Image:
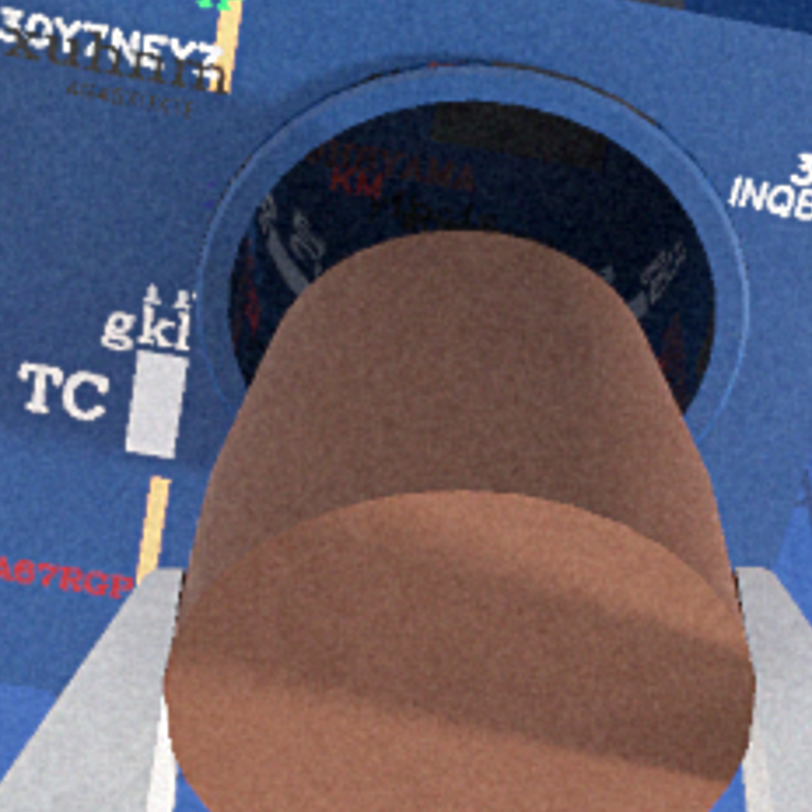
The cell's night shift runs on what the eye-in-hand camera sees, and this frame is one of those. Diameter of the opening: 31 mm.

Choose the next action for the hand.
Swing the grasped plug's back end 6° to the near side, pivoting on its leading end. Shift the grasped plug 0.6 mm right and 4.3 mm to the near side. Then guide it straight in.
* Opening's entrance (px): (471, 320)
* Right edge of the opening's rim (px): (715, 331)
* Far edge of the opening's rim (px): (462, 518)
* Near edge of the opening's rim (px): (481, 100)
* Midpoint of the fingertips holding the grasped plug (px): (459, 598)
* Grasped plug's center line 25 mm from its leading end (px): (459, 670)
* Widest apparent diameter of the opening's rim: 487 px
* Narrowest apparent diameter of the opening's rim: 415 px
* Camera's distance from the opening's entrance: 15.3 cm
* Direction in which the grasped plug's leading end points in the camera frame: [0.00, -0.62, 0.79]
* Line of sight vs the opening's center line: 31°
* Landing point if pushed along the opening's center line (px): (459, 377)
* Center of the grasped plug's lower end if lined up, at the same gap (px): (471, 333)
